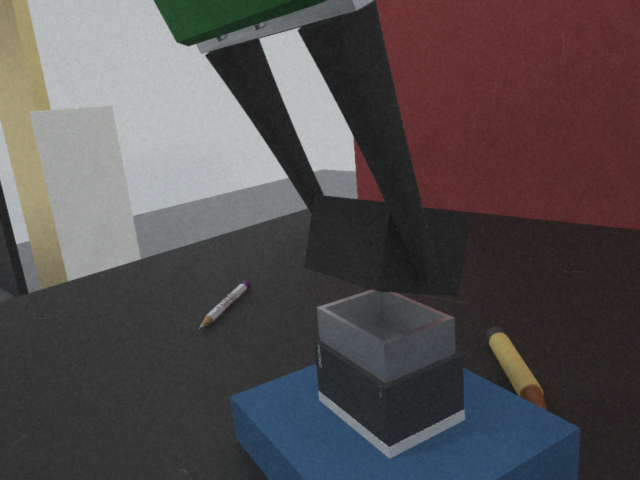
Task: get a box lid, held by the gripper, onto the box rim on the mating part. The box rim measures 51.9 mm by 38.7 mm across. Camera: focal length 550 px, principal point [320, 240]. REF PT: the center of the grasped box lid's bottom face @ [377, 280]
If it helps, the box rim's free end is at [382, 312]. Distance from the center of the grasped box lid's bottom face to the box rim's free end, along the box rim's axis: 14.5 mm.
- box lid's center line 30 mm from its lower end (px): [387, 214]

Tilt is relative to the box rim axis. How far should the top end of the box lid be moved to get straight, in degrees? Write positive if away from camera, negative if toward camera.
-14°
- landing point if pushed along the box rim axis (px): [379, 310]

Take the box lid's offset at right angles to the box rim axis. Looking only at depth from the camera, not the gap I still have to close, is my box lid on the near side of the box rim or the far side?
It's on the far side.

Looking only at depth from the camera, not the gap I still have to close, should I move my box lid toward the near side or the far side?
Toward the near side.

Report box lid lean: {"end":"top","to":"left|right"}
{"end":"top","to":"right"}
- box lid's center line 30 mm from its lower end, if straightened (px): [373, 216]
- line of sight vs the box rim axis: 66°
